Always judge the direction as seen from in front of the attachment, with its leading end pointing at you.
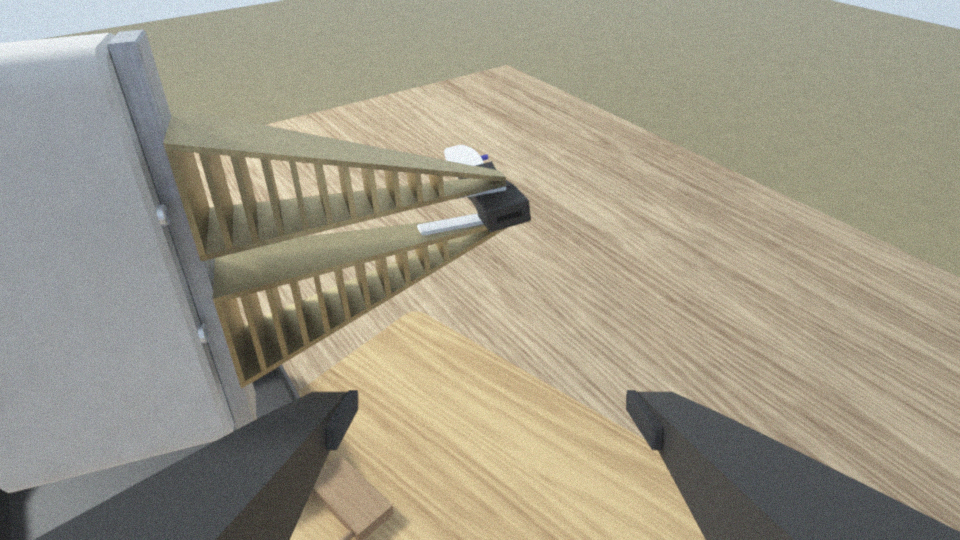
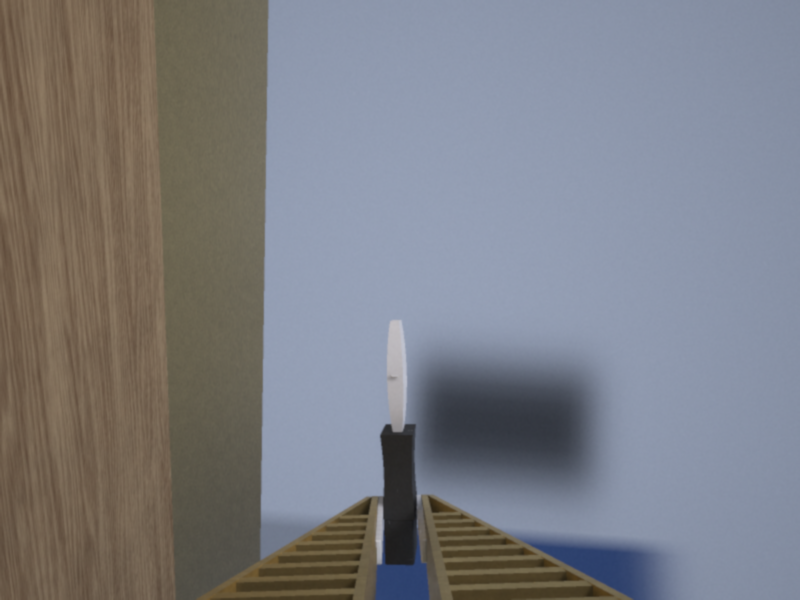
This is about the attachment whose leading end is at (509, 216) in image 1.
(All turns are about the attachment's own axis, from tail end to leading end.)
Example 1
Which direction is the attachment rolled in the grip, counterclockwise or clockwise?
Counterclockwise

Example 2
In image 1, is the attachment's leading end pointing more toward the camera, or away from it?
Toward

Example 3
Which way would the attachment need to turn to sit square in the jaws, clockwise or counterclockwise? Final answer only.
Clockwise
